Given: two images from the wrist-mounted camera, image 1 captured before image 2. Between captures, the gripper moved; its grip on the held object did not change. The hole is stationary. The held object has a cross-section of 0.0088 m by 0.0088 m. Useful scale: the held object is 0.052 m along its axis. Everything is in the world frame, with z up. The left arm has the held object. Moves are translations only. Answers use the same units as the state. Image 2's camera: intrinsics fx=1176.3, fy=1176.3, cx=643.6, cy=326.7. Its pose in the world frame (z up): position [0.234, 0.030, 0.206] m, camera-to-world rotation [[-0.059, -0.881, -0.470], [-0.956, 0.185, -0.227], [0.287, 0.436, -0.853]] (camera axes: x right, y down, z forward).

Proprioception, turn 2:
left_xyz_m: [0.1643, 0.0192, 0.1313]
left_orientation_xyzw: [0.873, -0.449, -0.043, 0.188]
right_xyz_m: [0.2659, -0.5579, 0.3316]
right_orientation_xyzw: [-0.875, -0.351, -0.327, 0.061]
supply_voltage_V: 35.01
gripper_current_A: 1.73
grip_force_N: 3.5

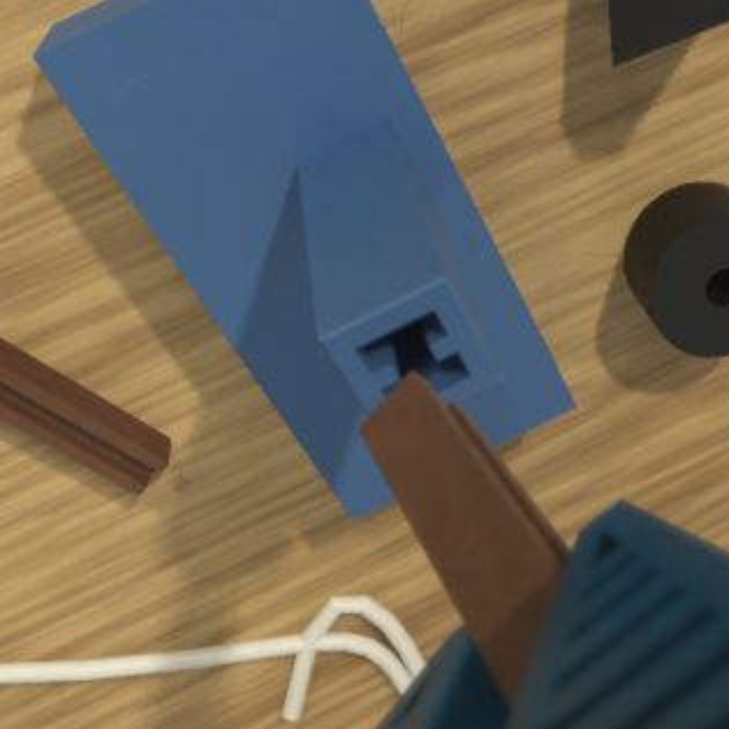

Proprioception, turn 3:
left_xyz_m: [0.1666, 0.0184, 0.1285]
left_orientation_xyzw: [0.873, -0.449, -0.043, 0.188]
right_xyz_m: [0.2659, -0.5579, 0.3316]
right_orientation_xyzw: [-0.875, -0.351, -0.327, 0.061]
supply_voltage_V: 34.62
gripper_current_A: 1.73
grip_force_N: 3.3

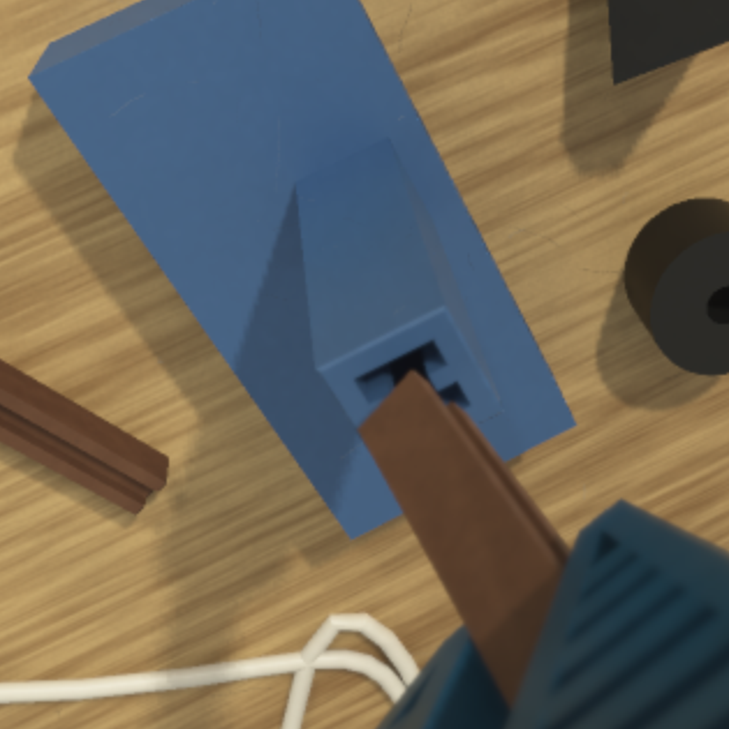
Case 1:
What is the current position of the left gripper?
[0.1666, 0.0184, 0.1285]
